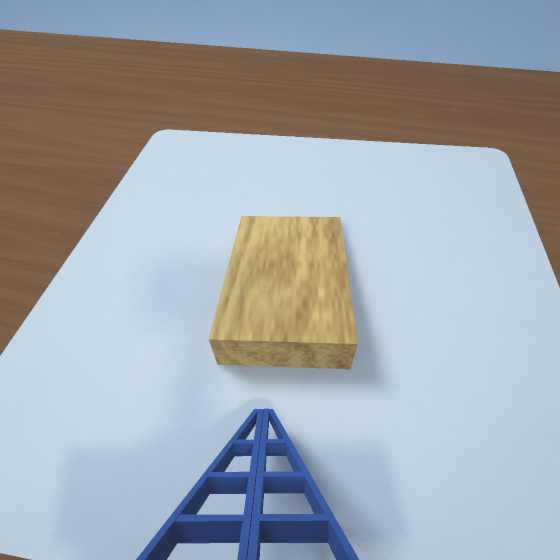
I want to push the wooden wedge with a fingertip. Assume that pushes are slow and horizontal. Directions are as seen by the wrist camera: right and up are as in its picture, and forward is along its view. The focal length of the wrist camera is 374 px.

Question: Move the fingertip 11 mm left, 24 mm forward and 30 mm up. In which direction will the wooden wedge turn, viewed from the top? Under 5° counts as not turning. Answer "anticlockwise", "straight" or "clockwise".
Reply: clockwise
